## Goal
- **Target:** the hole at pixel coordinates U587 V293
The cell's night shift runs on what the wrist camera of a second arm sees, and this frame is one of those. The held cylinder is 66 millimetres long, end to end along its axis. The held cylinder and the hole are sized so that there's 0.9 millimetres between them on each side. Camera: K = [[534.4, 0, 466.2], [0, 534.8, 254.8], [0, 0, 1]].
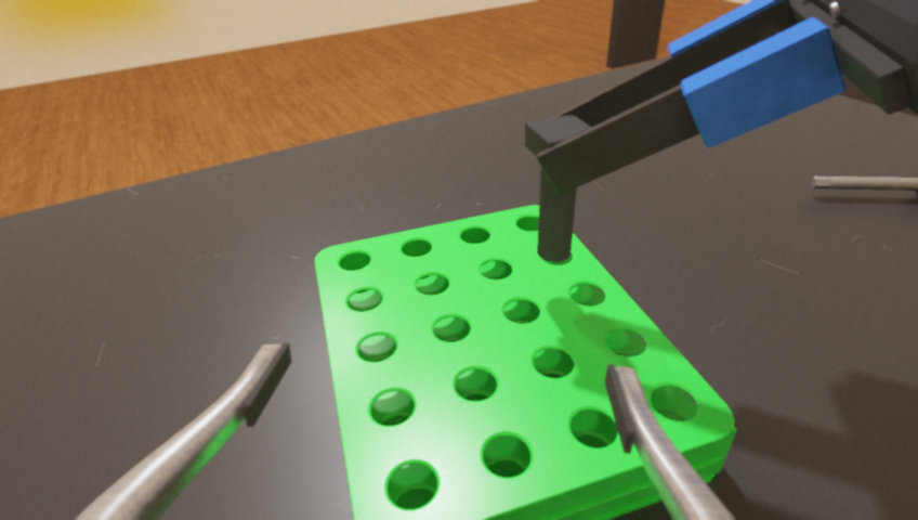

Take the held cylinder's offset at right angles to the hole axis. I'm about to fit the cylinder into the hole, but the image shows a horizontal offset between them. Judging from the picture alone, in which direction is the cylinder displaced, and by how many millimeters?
Left, 19 mm.
